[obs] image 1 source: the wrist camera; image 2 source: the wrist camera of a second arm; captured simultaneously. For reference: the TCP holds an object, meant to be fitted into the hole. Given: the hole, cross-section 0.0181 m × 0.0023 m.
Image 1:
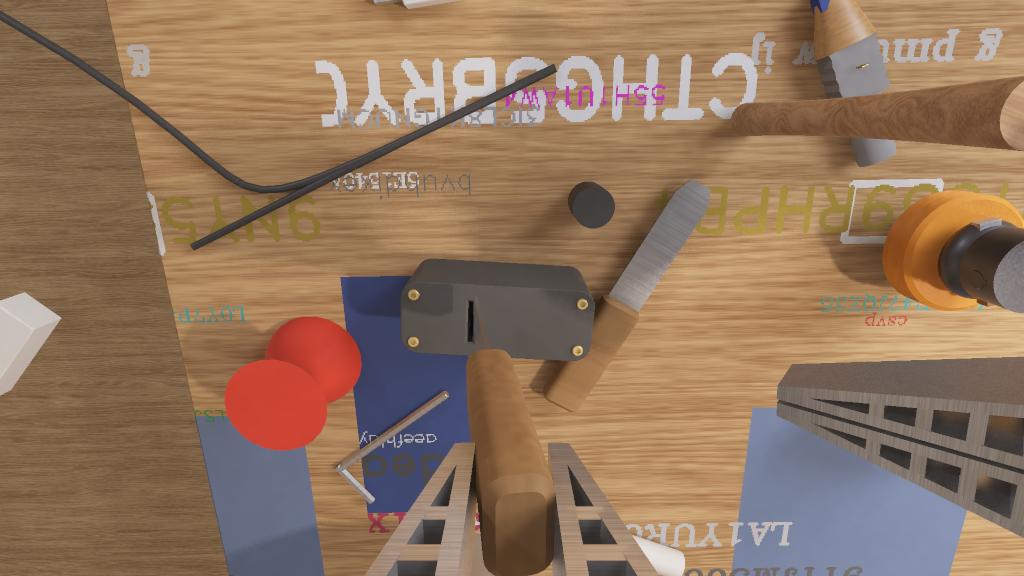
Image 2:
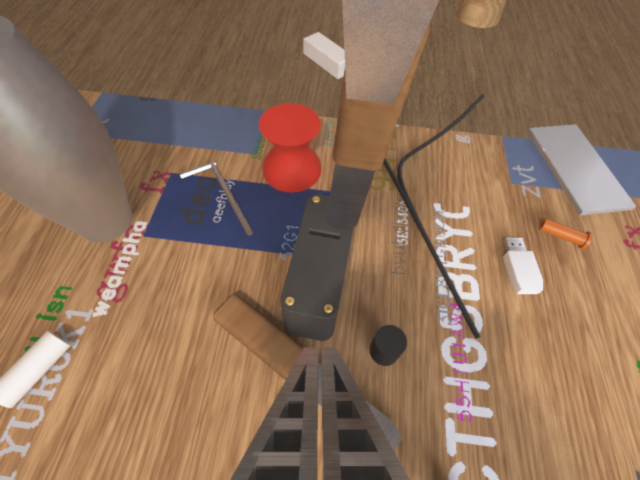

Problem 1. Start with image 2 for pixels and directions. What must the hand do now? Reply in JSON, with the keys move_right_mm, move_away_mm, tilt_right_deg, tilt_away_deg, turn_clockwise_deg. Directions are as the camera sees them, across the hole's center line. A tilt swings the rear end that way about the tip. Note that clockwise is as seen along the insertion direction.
{"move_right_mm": -8.7, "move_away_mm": 3.0, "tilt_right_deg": -2, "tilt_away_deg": 7, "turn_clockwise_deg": 3}
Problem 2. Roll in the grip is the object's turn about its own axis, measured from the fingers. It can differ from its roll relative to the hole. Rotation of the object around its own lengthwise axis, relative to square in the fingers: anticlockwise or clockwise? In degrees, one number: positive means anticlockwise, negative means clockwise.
0
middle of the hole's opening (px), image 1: [470, 322]
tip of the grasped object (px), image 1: [474, 312]
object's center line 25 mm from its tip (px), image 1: [478, 333]
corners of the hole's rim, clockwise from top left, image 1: [468, 301], [473, 302], [472, 342], [466, 342]
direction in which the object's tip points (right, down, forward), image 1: [-0.13, -0.25, 0.96]
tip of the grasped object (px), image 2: [340, 228]
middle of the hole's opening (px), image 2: [324, 233]
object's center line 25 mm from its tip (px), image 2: [345, 206]
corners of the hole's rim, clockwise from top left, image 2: [309, 229], [339, 234], [338, 238], [308, 232]
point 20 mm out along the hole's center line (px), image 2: [325, 214]
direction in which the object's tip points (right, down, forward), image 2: [-0.06, 0.41, 0.91]
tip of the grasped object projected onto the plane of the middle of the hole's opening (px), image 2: [338, 239]
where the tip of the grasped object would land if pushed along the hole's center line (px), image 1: [476, 302]
